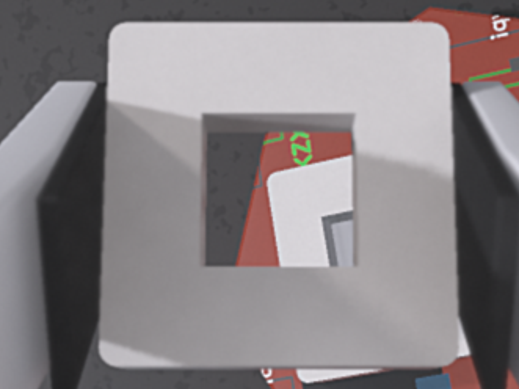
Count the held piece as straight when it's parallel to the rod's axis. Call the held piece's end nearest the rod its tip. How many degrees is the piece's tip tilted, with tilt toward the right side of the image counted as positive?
-16.7°
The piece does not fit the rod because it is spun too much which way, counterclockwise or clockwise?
clockwise
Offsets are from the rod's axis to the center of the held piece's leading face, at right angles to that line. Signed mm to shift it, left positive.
1.3 mm
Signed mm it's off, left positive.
-1.3 mm
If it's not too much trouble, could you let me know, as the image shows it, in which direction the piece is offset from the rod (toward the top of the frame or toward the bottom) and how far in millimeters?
Toward the bottom of the frame, 1.0 mm
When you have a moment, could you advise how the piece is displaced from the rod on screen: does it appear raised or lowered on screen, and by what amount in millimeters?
Lowered, 1.0 mm
